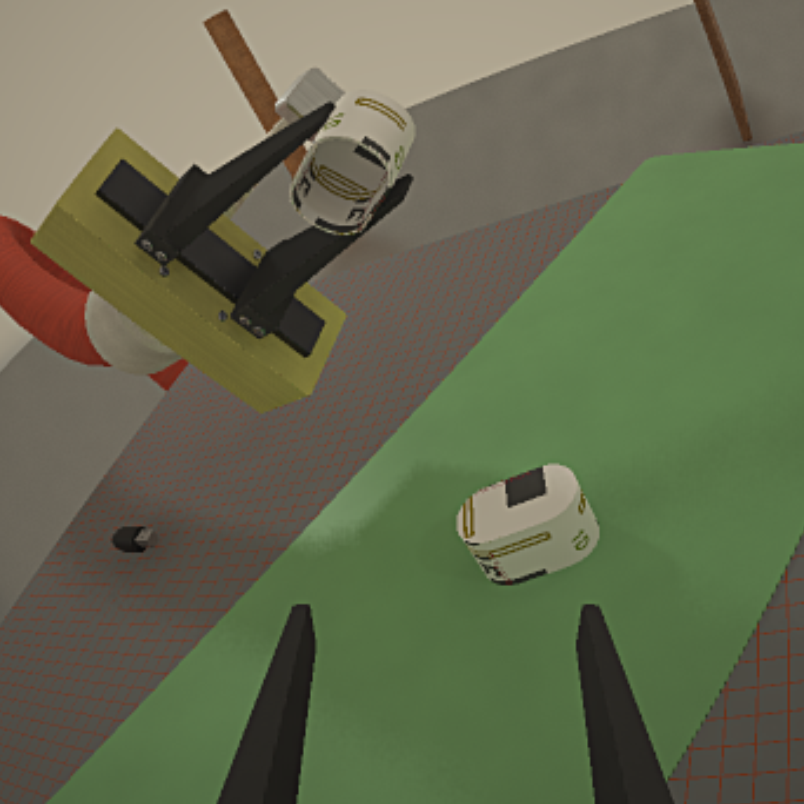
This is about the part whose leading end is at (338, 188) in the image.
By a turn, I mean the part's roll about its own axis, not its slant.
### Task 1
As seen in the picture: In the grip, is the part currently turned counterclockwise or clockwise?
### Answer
Counterclockwise
